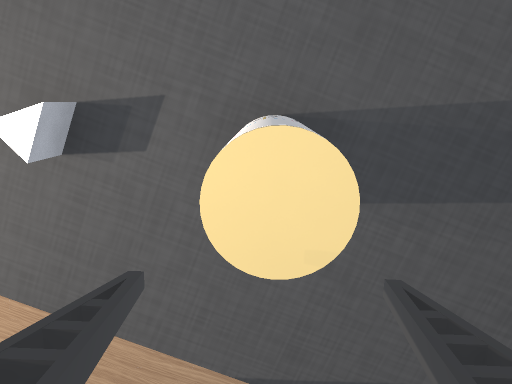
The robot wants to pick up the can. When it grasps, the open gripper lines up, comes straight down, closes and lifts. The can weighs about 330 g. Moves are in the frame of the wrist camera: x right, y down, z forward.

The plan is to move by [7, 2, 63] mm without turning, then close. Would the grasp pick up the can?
No.

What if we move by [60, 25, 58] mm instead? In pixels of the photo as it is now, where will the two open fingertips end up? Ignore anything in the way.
[306, 303] and [467, 309]

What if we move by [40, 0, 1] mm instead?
[269, 279] and [510, 287]

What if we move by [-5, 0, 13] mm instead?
[140, 270] and [355, 277]
